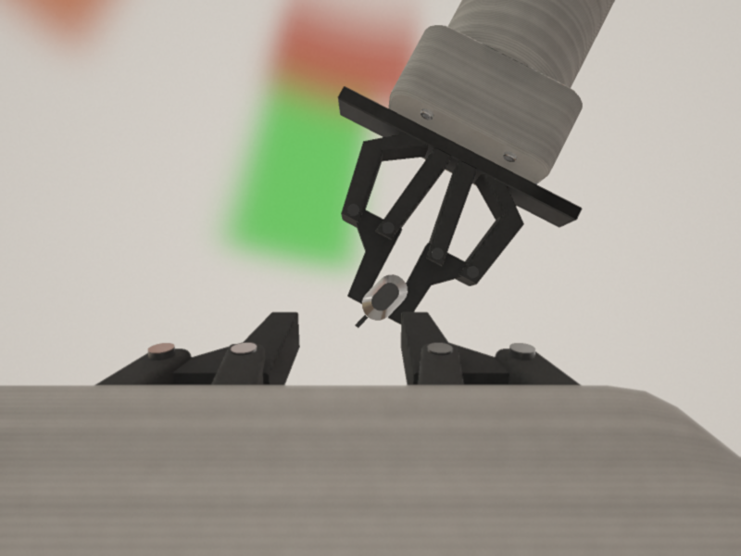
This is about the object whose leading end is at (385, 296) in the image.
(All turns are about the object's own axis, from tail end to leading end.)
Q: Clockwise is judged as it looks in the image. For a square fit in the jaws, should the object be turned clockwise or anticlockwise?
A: Anticlockwise
